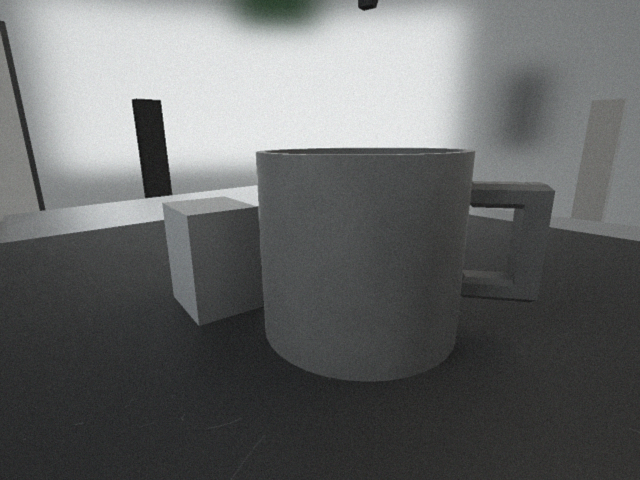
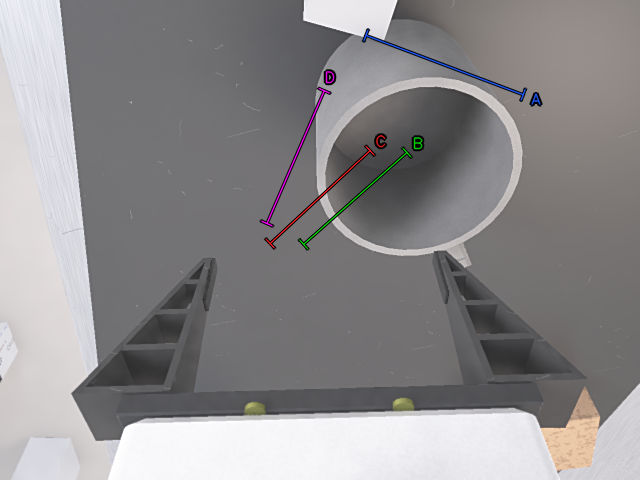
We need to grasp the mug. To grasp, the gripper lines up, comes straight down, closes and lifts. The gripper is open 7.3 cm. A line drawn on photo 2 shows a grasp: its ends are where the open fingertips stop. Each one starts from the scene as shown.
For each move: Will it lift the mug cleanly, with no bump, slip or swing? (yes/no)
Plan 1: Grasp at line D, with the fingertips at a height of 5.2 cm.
no
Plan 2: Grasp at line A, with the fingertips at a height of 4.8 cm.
no
